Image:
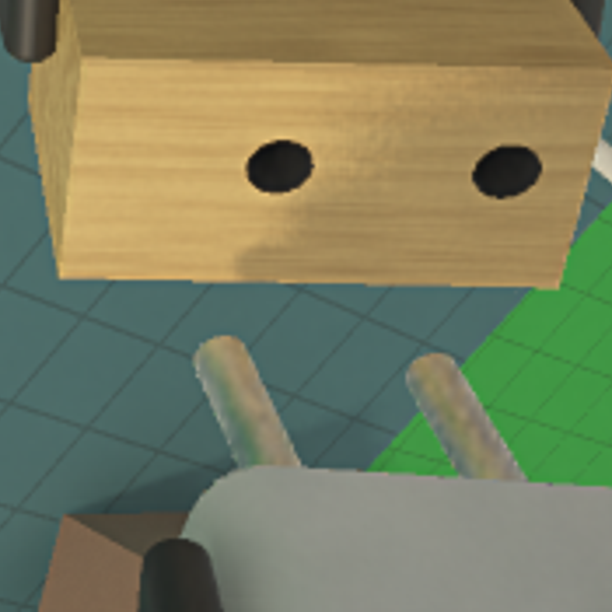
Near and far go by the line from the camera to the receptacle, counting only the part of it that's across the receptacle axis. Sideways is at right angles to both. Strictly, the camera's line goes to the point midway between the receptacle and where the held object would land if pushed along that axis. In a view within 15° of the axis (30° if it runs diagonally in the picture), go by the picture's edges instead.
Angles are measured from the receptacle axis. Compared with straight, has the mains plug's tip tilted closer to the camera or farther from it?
Closer to the camera.
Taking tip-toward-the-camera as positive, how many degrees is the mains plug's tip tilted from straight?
3 degrees
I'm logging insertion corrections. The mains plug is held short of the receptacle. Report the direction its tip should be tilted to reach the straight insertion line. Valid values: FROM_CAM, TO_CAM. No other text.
FROM_CAM
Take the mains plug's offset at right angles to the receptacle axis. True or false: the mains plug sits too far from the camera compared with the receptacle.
True
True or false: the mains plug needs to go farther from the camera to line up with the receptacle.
False
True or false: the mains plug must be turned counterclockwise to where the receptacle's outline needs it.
True
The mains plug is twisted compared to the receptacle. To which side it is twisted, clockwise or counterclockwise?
Clockwise
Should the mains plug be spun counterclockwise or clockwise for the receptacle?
Counterclockwise
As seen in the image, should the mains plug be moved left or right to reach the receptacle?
Right
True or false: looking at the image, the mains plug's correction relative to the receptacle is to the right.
True
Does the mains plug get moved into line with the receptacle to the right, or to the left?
right
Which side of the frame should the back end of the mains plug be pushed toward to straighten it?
Left
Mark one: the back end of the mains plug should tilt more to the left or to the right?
left
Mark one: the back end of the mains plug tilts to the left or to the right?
right
